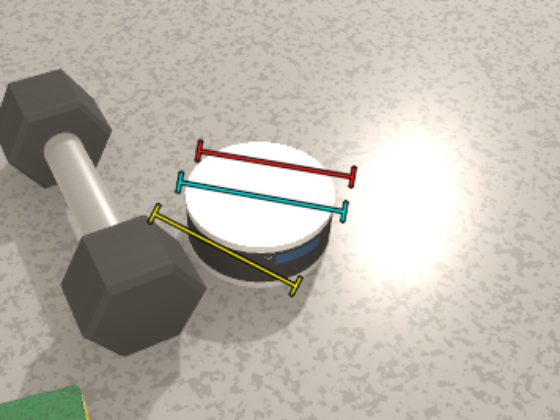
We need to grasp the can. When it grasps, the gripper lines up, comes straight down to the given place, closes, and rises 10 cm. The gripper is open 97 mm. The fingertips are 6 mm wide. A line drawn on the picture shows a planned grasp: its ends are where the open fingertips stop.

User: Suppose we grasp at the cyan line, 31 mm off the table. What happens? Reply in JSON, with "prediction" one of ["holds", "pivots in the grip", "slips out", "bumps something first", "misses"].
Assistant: {"prediction": "holds"}
